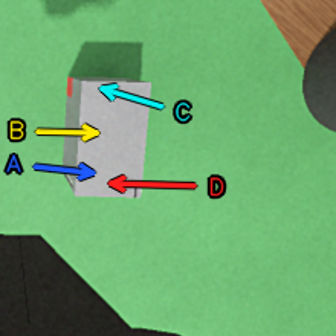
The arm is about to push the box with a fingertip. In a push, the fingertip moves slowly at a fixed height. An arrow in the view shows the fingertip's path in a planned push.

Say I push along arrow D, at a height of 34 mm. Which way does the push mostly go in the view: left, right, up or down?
left

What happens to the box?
It slides, and turns clockwise by about 25° (seen from above).
